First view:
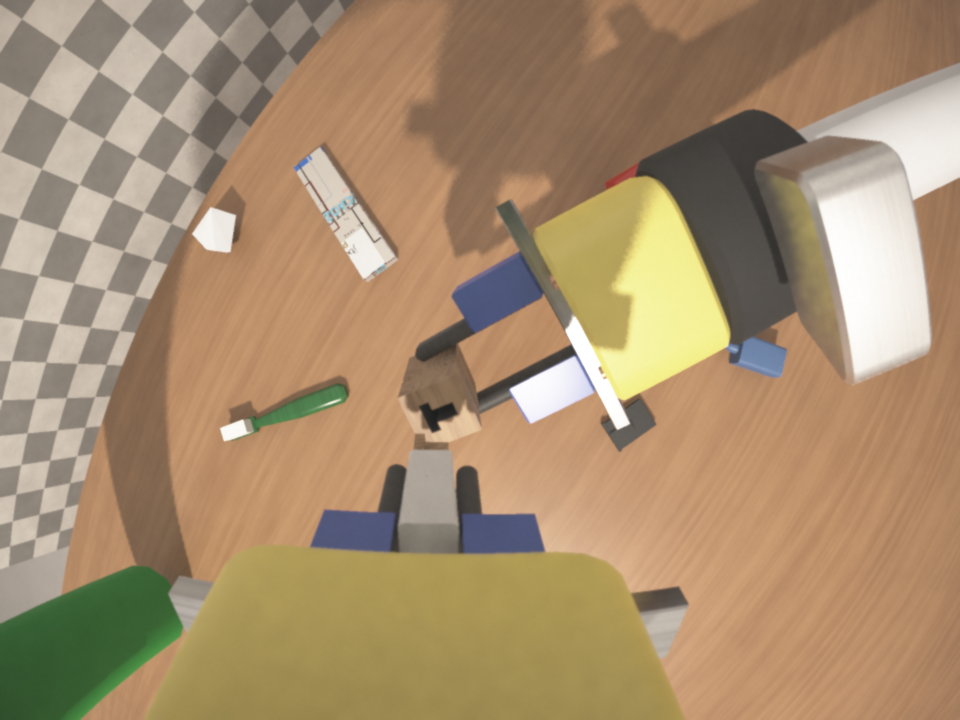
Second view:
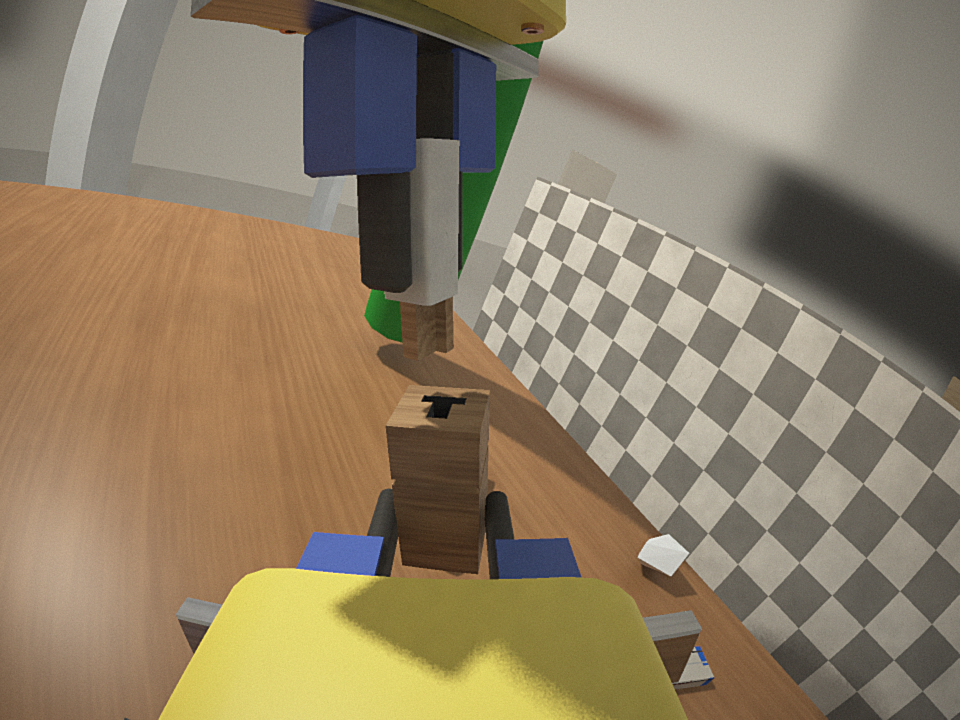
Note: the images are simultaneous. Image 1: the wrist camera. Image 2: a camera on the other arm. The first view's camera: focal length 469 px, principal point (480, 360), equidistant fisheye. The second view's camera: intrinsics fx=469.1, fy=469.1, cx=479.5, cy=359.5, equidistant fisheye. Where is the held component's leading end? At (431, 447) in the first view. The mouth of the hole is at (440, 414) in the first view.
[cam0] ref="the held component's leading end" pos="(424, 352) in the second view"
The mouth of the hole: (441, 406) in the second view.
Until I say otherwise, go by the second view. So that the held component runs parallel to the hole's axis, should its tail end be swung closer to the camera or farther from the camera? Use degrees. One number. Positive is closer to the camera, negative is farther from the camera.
-1
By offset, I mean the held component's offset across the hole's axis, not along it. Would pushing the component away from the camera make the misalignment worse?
Yes
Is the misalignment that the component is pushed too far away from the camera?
Yes
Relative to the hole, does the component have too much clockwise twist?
Yes.
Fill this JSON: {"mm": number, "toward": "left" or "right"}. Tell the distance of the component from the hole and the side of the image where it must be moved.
{"mm": 3.4, "toward": "right"}
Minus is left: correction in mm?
3.4 mm
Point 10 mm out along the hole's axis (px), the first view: (439, 427)
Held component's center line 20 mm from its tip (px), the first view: (430, 483)
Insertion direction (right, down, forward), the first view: [-0.06, -0.29, 0.95]
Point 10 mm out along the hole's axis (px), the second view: (439, 366)
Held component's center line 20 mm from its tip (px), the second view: (420, 265)
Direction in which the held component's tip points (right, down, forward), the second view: [0.00, 0.92, 0.40]
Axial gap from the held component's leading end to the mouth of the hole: 11.4 mm
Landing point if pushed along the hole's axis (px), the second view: (425, 396)
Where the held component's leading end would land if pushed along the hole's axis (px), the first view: (433, 431)
